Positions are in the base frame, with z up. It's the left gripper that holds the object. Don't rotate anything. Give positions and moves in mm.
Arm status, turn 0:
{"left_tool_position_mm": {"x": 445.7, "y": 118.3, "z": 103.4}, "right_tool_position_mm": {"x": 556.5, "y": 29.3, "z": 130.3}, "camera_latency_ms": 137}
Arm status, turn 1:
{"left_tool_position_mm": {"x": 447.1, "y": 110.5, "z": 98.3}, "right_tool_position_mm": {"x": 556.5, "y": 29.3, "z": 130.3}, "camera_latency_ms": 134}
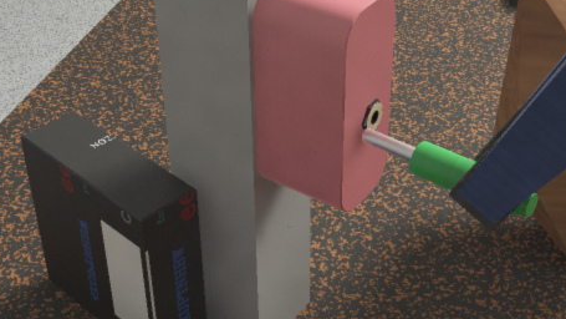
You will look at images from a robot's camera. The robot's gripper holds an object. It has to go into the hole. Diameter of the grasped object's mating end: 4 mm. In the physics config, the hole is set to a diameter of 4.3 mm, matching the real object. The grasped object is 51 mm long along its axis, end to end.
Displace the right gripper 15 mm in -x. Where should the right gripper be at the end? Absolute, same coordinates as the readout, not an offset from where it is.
{"x": 541.5, "y": 29.3, "z": 130.3}

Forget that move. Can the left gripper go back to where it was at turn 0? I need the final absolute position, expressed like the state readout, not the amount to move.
{"x": 445.7, "y": 118.3, "z": 103.4}
